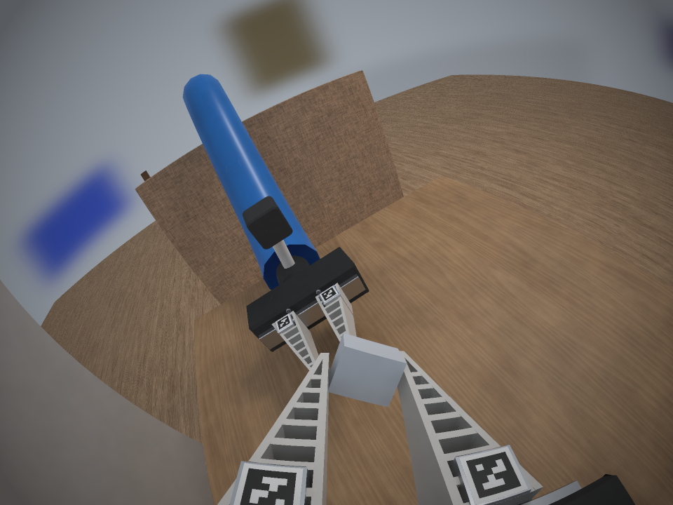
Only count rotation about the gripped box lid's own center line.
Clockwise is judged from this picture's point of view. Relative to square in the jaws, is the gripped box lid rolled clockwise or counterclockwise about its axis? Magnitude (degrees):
clockwise, 18°
